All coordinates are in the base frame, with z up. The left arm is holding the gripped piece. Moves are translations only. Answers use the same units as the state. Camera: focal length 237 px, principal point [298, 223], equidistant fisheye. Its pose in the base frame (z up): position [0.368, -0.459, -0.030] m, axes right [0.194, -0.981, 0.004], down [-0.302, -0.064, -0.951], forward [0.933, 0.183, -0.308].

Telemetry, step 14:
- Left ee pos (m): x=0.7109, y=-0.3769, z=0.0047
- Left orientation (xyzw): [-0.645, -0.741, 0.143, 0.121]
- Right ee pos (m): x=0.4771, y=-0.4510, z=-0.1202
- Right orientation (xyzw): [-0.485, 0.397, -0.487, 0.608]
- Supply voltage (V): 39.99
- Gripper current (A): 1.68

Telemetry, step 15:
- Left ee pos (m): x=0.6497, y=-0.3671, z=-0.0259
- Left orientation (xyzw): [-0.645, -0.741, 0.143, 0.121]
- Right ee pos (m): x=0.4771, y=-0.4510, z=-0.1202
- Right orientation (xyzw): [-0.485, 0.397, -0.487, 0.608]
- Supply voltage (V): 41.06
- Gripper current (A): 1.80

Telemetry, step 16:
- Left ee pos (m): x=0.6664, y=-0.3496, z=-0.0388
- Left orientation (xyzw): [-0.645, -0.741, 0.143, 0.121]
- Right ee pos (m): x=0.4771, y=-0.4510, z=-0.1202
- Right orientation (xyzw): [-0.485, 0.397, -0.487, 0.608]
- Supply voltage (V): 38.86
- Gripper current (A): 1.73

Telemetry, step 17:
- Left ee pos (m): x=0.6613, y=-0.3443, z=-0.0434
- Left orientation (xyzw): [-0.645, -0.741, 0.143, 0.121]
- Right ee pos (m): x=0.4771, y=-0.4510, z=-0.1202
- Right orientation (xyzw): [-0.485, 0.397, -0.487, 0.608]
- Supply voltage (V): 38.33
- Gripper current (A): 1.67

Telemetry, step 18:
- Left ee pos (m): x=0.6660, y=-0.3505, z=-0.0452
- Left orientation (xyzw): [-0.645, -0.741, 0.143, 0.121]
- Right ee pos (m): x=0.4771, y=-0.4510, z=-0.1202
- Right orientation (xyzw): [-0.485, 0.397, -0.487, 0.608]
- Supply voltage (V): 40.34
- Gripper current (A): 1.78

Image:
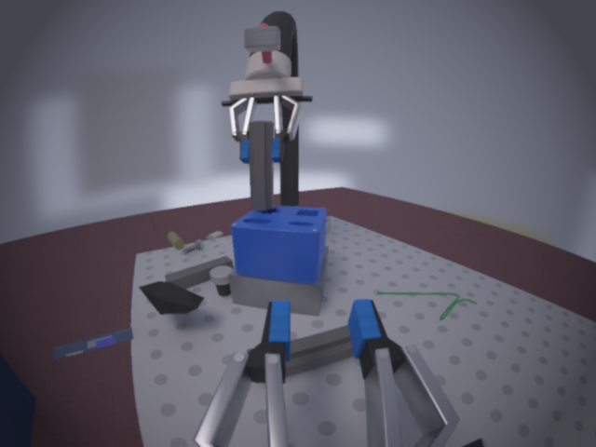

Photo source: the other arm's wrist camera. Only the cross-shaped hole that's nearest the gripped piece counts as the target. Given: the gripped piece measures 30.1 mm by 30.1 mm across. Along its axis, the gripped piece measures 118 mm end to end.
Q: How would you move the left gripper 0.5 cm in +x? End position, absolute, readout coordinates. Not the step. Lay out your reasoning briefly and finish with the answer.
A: Now at x=0.6660, y=-0.3505, z=-0.0452
Move by x=0.0050, y=0.0000, z=0.0000
x: 0.6660 + 0.0050 = 0.6710
y: -0.3505 + 0.0000 = -0.3505
z: -0.0452 + 0.0000 = -0.0452
=> x=0.6710, y=-0.3505, z=-0.0452
